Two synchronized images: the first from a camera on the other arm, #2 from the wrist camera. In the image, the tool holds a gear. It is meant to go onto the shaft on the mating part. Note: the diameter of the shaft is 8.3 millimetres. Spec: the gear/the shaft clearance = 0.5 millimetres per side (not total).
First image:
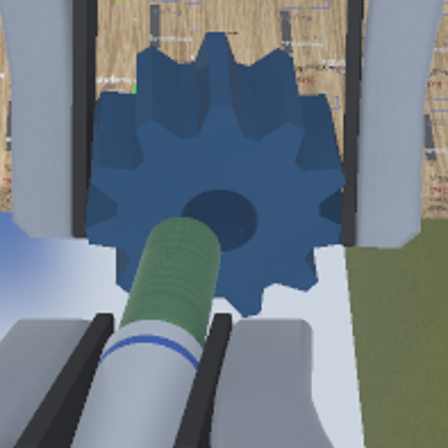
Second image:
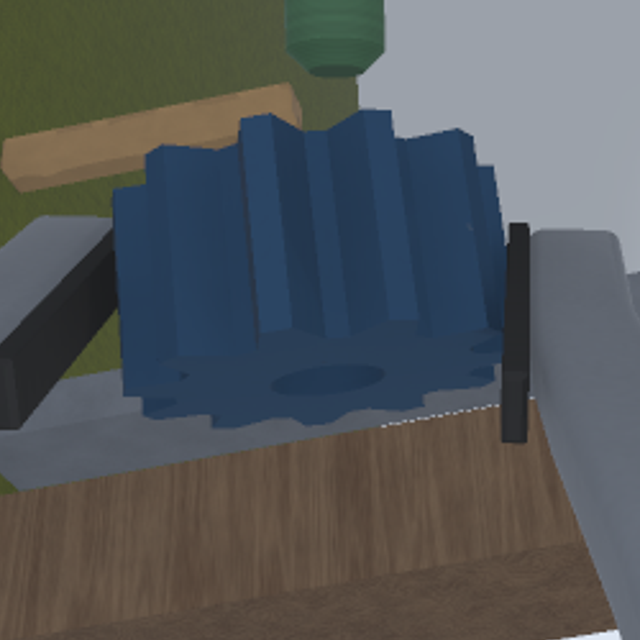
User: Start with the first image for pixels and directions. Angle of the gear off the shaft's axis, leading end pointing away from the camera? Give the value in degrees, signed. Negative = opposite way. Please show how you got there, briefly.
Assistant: Leading end at (219, 221)
10 mm back along its center line: (215, 172)
If it were straight, that would be at (225, 188)
The difference has a component of 14.2 px toward the camera
At about 7.42 px/mm, that's 14.2 / 7.42 = 1.9 mm
Its back end leans asin(1.9 / 10) = 11° that way, so its leading end points away from the camera
So: 11

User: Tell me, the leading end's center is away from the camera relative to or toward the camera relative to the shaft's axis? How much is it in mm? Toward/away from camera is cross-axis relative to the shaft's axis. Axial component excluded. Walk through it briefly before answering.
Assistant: The first image: leading end at (219, 221), shaft at (185, 244)
The second image: leading end at (307, 193), shaft at (336, 71)
Let g be the gap along the axis, d the offset away from the first image's camera, and s the offset to the right in the first image
s ≈ 3.2 mm
In the first image it looks 3.7 mm out along the axis: 0.44 g - 0.9 d + 0.03 s = 3.7
In the second image it looks 10.0 mm out along the axis: 0.97 g + 0.22 d + 0.09 s = 10.0
Solving: g = 9.8 mm, d = 0.8 mm
So: 0.8 mm away
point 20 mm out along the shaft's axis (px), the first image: (202, 176)
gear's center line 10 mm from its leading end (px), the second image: (320, 305)
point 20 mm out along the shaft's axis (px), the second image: (343, 311)
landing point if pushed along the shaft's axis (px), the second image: (304, 77)
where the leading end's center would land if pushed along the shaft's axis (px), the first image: (212, 257)

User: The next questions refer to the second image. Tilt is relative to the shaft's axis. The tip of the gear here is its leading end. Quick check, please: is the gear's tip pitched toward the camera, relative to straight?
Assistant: No

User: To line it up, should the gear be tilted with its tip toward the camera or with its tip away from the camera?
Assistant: Tilt it 14° with its tip toward the camera.
